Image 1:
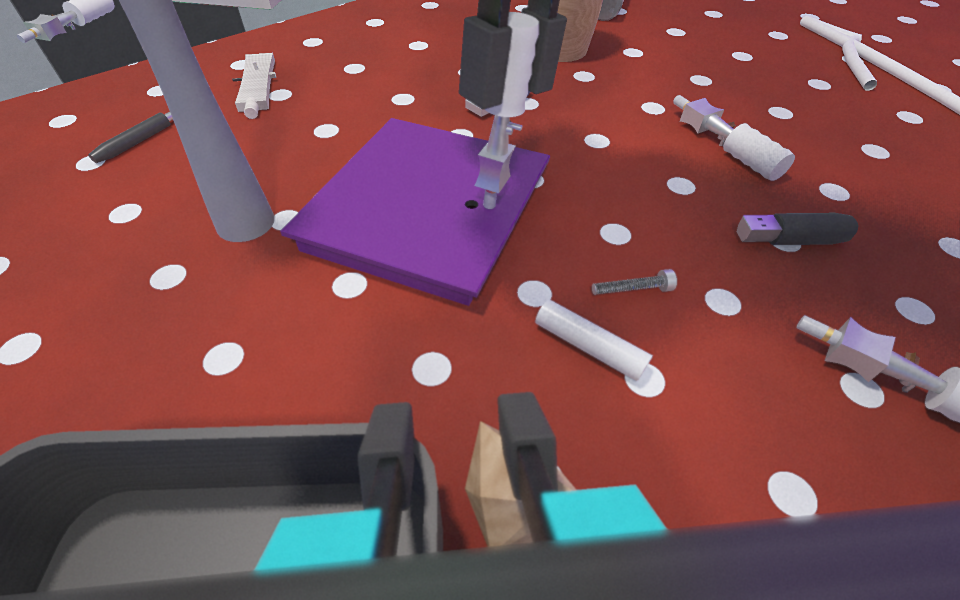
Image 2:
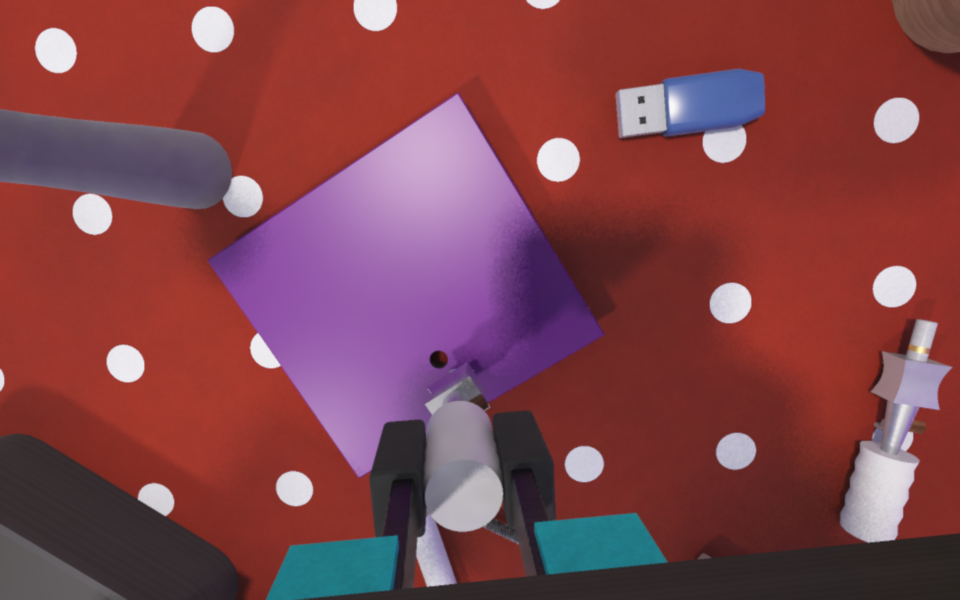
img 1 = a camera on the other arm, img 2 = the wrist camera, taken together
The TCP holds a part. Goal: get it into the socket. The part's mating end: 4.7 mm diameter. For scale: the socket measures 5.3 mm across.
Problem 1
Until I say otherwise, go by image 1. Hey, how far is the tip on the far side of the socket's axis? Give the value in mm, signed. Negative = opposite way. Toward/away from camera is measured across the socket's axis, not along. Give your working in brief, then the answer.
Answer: Image 1: tip at (489, 205), socket at (471, 204)
Image 2: tip at (455, 376), socket at (438, 359)
Let g be the gap along the axis, d the offset away from image 1's camera, and s the offset to the right in image 1
s ≈ 6.7 mm
In image 1 it looks -0.4 mm out along the axis: 0.77 g + 0.63 d - 0.01 s = -0.4
In image 2 it looks 2.5 mm out along the axis: 0.29 g - 0.93 d + 0.24 s = 2.5
Solving: g = 0.3 mm, d = -0.9 mm
Final answer: -0.9

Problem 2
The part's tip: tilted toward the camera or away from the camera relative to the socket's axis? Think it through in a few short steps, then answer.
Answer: If it were straight, the part would be seen about 51° from end-on
It's seen about 54° from end-on
Its rear end leans 54 - 51 = 3° away from the camera, so its tip points toward the camera
Final answer: Toward

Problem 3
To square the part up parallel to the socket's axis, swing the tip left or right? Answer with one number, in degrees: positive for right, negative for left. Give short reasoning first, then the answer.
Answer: Tip at (489, 205)
50 mm back along its center line: (508, 71)
If it were straight, that would be at (494, 75)
The difference has a component of 14.0 px right
At about 3.29 px/mm, that's 14.0 / 3.29 = 4.3 mm
Its rear end leans asin(4.3 / 50) = 5° that way, so its tip points left
Final answer: +5

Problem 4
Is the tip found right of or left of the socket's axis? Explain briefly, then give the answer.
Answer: Tip at (489, 205), socket at (471, 204)
Gap along the axis ≈ 0.4 mm
Pushed straight in, it lands at (489, 206)
Its miss has a component of 17.6 px right
Scale that way ≈ 2.64 px/mm
Offset = 17.6 / 2.64 = 6.7 mm
Final answer: Right
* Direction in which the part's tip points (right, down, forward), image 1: [-0.10, 0.69, 0.71]
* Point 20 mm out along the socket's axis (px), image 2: (429, 381)
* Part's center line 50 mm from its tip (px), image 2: (461, 455)
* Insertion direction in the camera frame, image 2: [0.04, -0.16, 0.99]
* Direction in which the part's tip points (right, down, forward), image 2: [-0.07, -0.17, 0.98]
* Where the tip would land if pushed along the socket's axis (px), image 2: (455, 375)
